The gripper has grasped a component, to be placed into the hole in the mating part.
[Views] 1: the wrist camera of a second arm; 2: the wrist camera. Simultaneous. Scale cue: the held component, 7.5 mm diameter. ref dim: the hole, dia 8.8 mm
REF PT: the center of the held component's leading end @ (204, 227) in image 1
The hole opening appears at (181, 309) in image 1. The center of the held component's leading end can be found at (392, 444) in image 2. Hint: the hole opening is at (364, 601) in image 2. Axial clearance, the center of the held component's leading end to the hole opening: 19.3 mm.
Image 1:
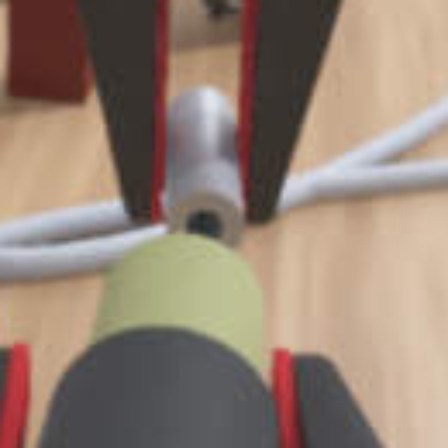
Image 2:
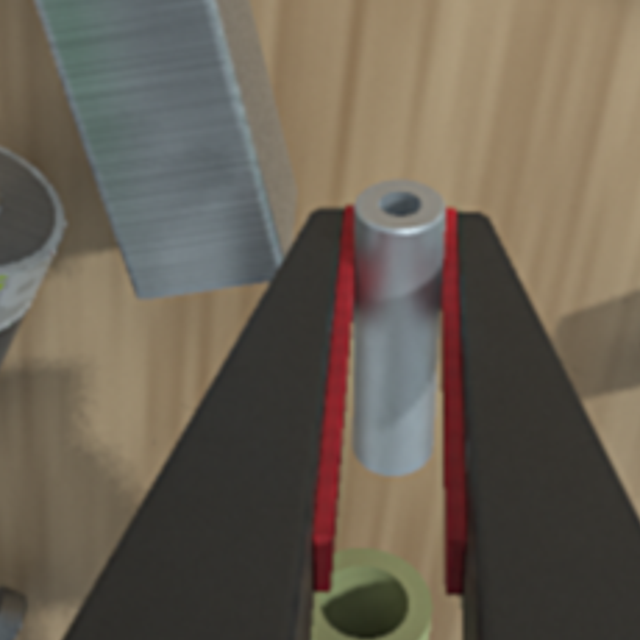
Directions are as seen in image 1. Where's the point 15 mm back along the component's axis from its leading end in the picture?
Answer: (201, 162)
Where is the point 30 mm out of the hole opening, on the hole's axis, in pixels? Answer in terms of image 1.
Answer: (200, 178)
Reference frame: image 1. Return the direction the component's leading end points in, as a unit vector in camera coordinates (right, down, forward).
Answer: [-0.01, 0.35, -0.94]
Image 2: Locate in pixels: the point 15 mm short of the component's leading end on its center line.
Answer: (396, 317)
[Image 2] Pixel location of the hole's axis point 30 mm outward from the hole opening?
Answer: (393, 355)
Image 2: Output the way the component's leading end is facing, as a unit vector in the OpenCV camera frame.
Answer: [-0.04, 0.89, 0.46]
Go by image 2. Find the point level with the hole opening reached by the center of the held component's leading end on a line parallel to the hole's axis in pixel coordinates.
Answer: (374, 595)
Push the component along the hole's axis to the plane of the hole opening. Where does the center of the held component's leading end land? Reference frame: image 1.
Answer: (192, 318)
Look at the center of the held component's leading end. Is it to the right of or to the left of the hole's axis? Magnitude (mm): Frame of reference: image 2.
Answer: 0.9 mm right
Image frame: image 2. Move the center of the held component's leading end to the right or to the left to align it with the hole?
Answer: left
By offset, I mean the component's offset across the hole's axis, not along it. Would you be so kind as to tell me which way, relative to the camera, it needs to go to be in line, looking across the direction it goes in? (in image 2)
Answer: Toward the camera
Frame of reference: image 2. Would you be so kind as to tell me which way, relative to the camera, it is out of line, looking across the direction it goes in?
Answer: Away from the camera
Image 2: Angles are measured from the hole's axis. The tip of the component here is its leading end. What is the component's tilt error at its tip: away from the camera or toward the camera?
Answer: The tip is off by 3.7° away from the camera.
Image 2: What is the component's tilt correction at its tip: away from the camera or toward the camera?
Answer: The tip needs 3.7° toward the camera.
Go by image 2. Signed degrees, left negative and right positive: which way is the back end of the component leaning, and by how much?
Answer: -3.8°
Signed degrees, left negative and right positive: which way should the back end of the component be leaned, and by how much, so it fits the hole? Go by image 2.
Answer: +3.8°
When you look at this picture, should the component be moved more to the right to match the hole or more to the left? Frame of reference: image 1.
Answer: left
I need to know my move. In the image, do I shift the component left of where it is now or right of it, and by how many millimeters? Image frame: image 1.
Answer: Left of it, 1.0 mm
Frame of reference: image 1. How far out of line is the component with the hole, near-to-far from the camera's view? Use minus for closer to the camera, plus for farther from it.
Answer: +0.7 mm
